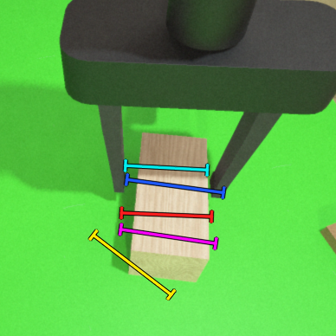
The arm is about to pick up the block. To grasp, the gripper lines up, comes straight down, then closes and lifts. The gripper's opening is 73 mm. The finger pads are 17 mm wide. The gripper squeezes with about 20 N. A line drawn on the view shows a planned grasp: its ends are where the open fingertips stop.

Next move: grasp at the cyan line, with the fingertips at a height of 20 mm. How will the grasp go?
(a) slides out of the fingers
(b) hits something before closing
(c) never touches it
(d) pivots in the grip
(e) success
e
